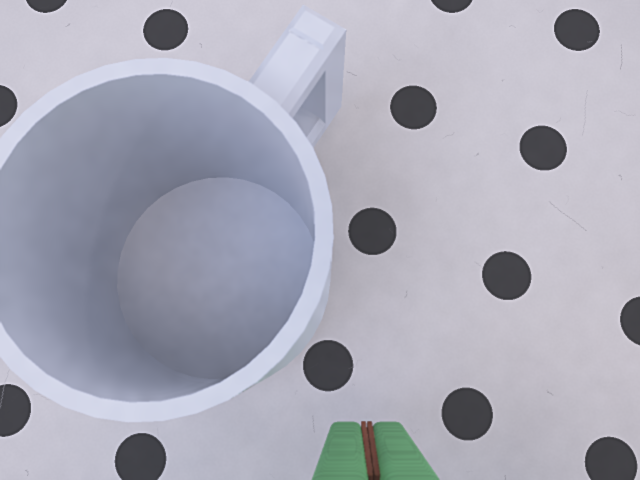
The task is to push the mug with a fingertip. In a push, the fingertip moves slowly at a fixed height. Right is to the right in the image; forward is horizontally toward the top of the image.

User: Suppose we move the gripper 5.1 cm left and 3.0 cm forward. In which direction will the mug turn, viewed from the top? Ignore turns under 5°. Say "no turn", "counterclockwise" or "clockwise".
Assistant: clockwise
